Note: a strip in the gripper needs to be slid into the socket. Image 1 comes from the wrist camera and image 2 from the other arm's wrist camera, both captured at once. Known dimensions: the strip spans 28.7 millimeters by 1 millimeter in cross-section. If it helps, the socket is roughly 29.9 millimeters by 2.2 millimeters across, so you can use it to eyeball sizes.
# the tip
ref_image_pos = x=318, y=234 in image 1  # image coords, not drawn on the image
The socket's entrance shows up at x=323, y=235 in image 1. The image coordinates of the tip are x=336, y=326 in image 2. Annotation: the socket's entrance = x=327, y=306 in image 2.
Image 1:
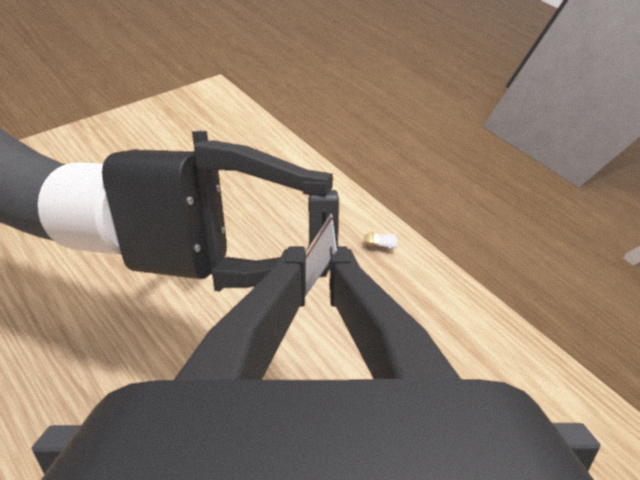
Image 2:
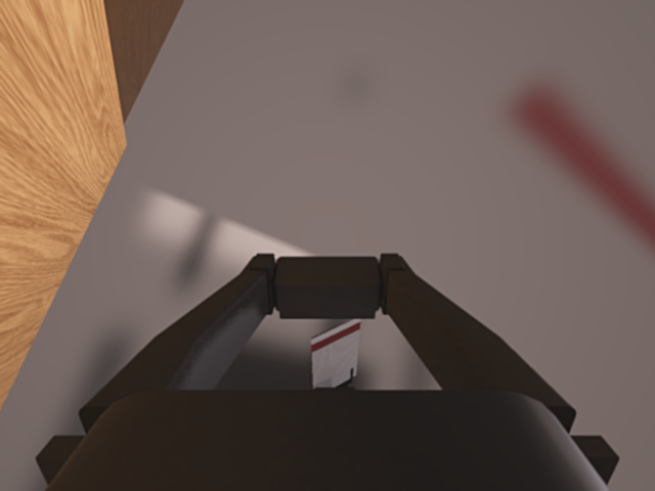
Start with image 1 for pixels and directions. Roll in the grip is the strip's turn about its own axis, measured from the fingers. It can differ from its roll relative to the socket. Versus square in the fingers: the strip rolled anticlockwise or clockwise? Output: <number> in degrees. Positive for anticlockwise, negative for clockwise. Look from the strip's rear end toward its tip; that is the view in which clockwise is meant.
-31
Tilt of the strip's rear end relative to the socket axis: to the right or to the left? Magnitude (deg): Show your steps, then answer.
Tip at x=318, y=234
50 mm back along its center line: x=318, y=275
If it were straight, that would be at x=318, y=275
The difference has a component of 0.0 px to the right
At about 2.23 px/mm, that's 0.0 / 2.23 = 0.0 mm
Its rear end leans asin(0.0 / 50) = 0° that way
So: 0 degrees
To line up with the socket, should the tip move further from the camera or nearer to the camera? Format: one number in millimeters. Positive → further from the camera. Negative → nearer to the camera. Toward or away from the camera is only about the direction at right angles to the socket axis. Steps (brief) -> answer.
Image 1: tip at x=318, y=234, socket at x=323, y=235
Image 2: tip at x=336, y=326, socket at x=327, y=306
Let g be the gap along the axis, d the offset away from image 1's camera, and s the offset to the right in image 1
s ≈ -3.2 mm
In image 1 it looks -0.5 mm out along the axis: 0.37 g + 0.93 d + 0.02 s = -0.5
In image 2 it looks 9.8 mm out along the axis: 0.7 g - 0.02 d - 0.71 s = 9.8
Solving: g = 10.6 mm, d = -4.7 mm
So: 4.7
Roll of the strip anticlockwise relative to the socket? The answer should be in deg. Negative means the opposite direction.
-31
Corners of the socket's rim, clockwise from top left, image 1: x=322, y=212, x=325, y=212, x=325, y=256, x=321, y=256
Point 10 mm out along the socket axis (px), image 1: x=324, y=241
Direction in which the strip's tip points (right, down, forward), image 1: [-0.01, -0.38, 0.92]
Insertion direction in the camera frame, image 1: [-0.01, -0.38, 0.92]
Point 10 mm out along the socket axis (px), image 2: x=327, y=320
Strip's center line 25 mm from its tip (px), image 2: x=336, y=358
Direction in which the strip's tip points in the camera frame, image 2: [0.00, -0.82, -0.58]
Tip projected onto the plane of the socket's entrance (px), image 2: x=337, y=311
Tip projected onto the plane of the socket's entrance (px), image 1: x=318, y=228
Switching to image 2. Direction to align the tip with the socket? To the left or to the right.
Left
